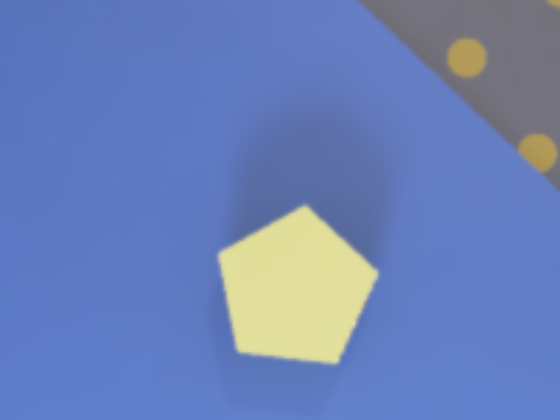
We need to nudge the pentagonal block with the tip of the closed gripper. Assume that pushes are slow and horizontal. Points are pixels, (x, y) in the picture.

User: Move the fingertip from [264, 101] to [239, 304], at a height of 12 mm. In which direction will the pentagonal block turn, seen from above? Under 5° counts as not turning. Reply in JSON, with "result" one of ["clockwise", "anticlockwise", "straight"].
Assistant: {"result": "anticlockwise"}
